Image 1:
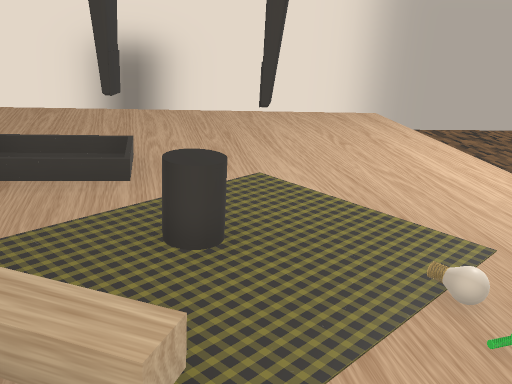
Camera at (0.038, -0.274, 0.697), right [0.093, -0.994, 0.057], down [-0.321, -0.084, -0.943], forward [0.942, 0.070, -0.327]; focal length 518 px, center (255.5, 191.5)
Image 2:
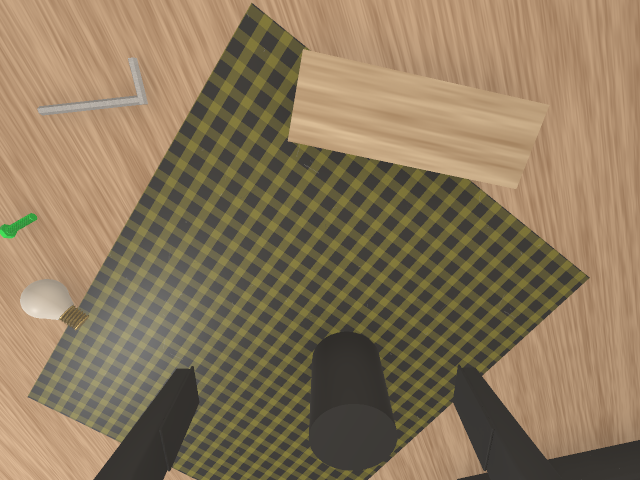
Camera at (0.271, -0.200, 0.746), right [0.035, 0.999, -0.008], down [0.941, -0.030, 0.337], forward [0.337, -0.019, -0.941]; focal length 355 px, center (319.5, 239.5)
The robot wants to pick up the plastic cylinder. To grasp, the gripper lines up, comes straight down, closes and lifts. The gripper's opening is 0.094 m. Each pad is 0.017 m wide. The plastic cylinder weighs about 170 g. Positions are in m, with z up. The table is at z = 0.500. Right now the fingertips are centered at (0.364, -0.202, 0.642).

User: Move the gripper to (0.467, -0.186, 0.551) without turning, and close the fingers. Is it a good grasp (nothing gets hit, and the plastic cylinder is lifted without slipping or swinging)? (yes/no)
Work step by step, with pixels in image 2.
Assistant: Open fingertips: (285, 409) and (419, 408)
Their height above the table: 0.051 m
Way in: clear.
The fingers overlap it by 0.025 m from their tips.
Width at the pads: 0.055 m
Once gripped, the pads press on it head-on.
Weight: about 170 g
Center of mass: (348, 394), 0.001 m horizontally from the middle of where it's gripped
The pads can hold that.
Answer: yes
